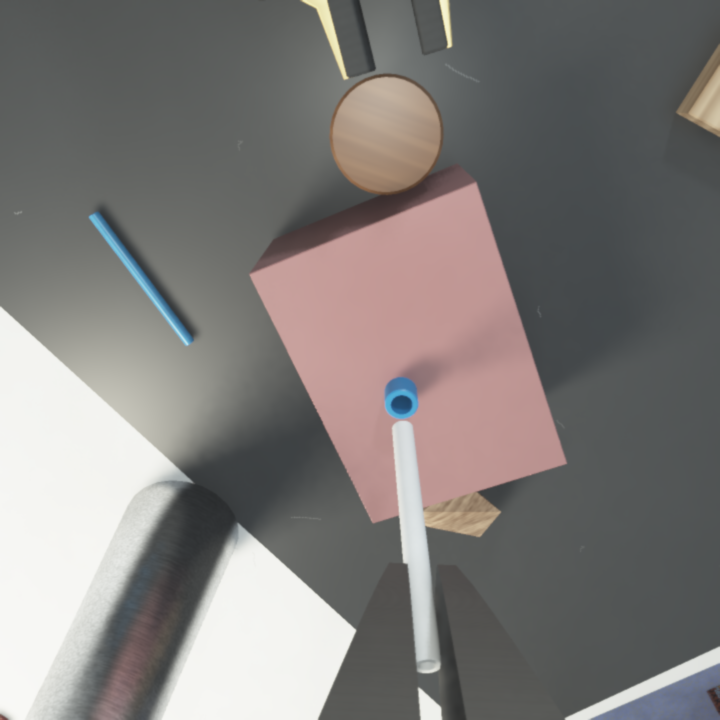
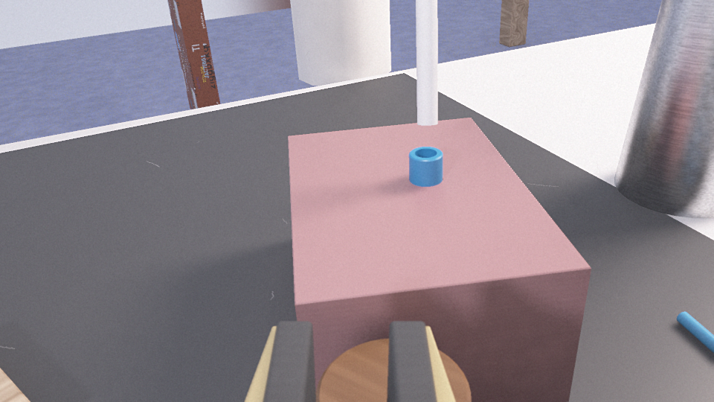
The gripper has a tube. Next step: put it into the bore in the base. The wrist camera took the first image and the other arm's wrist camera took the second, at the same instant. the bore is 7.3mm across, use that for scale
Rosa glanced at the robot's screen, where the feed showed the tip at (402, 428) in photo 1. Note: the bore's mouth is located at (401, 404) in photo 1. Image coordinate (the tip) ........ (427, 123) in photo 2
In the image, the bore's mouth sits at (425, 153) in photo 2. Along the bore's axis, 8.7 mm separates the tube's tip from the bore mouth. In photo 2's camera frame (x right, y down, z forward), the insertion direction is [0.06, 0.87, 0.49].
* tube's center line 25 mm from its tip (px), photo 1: (408, 489)
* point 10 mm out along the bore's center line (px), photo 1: (402, 420)
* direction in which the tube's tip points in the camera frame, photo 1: [-0.02, -0.61, 0.79]
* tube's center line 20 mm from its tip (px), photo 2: (427, 60)
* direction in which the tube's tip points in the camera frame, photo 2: [0.04, 0.96, 0.27]
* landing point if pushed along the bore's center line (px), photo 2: (427, 148)
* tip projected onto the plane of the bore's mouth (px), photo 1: (401, 415)
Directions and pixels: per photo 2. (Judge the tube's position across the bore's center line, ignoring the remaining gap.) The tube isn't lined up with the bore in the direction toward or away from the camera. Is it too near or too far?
Too far
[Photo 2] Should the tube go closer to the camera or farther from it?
Closer
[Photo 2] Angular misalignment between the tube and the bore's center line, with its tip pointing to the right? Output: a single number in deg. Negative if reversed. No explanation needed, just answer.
0
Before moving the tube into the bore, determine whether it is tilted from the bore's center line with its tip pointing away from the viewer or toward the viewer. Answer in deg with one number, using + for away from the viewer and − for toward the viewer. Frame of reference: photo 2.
-14
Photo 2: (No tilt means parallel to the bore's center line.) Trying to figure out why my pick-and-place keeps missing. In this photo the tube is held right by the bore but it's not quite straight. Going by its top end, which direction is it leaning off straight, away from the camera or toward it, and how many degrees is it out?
Away from the camera, 14°
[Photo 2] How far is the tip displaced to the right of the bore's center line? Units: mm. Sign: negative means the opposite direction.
0.5
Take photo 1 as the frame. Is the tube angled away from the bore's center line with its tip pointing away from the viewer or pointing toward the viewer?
toward
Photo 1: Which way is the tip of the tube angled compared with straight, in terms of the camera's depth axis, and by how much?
Toward the camera, 14°
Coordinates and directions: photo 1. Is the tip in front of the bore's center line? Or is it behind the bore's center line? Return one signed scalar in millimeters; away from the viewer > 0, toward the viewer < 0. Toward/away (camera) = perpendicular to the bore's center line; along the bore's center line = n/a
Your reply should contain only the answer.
3.8
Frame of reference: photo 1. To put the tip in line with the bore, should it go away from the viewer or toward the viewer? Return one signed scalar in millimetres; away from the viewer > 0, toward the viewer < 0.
-3.8
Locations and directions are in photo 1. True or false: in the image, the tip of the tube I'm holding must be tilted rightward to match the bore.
True
